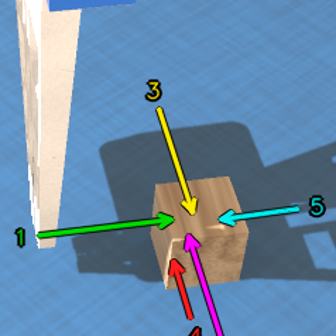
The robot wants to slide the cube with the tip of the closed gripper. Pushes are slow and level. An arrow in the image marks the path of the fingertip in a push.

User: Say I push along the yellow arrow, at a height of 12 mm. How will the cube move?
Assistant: It slides along with almost no turn.
